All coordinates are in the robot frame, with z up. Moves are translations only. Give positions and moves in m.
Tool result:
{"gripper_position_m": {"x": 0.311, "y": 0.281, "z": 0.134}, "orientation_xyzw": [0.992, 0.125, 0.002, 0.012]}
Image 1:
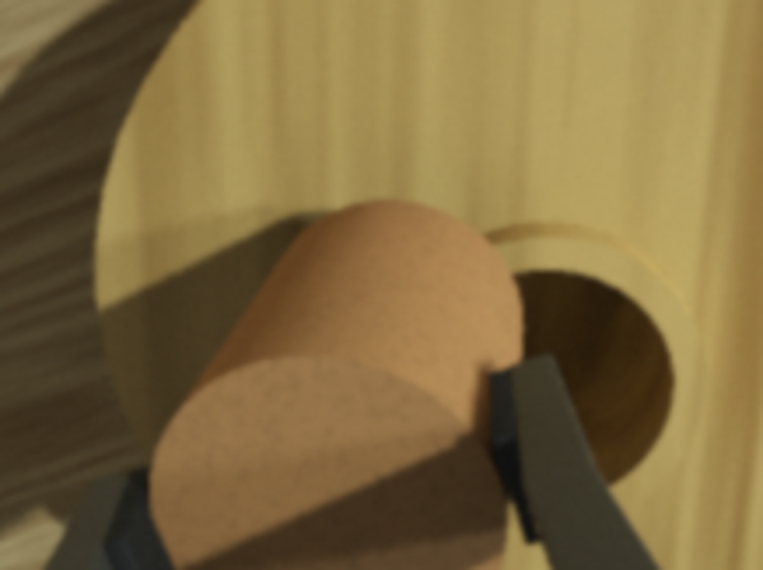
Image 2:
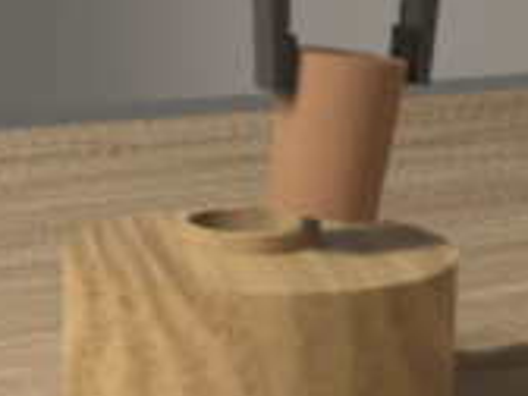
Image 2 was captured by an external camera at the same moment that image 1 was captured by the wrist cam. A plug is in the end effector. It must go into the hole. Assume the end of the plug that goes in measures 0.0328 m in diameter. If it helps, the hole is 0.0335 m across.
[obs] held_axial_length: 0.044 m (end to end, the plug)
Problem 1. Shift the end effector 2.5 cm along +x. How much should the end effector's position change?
{"x": 0.025, "y": 0.000, "z": 0.000}

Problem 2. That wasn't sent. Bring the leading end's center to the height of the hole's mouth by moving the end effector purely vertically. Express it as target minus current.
{"x": 0.000, "y": 0.000, "z": -0.005}
